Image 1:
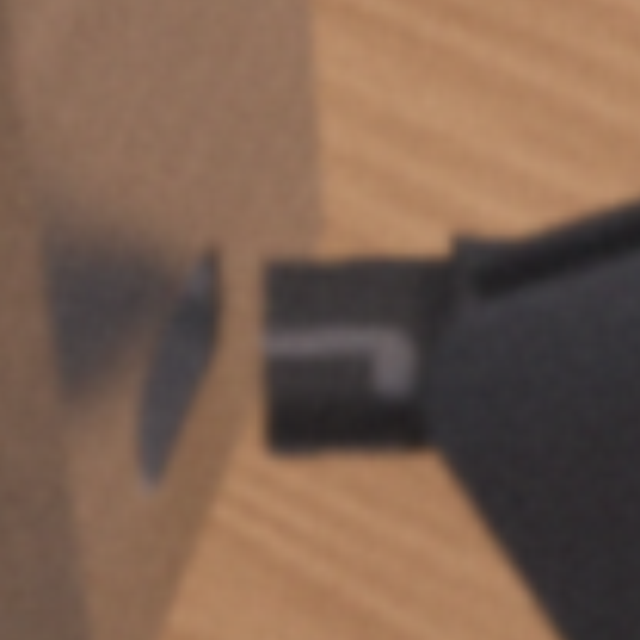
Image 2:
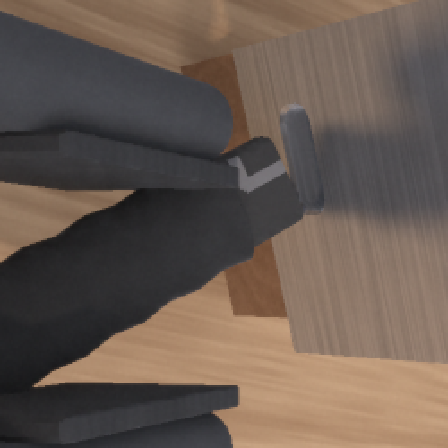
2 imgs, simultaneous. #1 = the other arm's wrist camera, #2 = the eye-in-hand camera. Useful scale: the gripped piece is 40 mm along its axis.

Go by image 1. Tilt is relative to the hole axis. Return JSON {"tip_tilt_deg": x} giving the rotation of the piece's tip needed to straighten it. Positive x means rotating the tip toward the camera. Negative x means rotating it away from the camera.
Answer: {"tip_tilt_deg": -12.3}
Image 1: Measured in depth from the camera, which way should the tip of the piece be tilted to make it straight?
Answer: Away from the camera
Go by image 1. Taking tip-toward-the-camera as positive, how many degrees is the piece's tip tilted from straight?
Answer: 12.3 degrees
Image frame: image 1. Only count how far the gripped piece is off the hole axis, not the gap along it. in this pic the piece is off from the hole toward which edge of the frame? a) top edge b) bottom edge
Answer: a
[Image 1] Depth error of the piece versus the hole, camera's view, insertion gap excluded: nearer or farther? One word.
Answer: farther
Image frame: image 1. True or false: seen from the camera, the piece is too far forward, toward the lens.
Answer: False
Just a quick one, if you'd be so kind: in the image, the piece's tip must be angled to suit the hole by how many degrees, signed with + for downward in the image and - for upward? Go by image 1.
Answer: -8.2°
